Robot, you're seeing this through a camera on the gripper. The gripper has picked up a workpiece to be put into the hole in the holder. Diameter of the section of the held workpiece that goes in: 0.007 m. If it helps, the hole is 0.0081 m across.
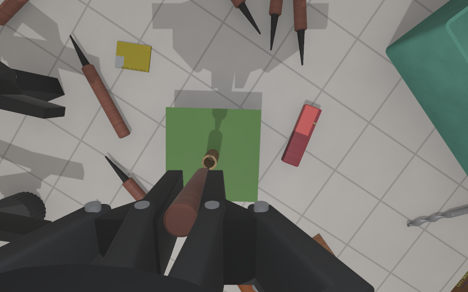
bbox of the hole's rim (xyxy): [203, 157, 214, 167]
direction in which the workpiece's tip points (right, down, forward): [0.00, -0.09, 1.00]
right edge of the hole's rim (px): (214, 162)
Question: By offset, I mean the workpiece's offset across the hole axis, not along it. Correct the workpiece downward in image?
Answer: No
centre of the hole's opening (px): (209, 162)
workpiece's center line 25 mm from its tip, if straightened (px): (204, 176)
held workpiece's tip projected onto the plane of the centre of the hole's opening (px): (209, 166)
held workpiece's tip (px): (208, 168)
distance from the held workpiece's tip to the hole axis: 2.8 mm
